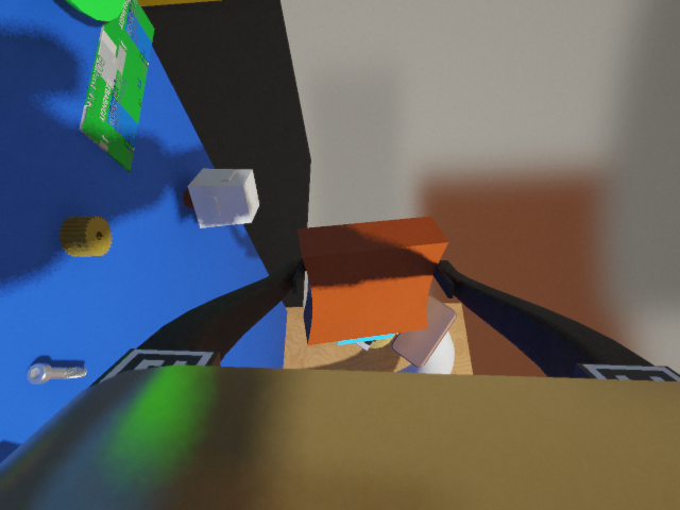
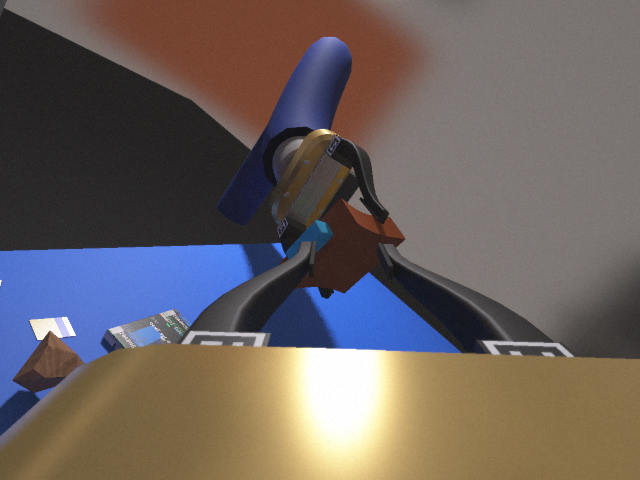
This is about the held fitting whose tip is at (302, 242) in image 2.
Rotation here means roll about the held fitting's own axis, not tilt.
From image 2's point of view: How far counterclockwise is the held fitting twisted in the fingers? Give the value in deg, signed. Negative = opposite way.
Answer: -12.2
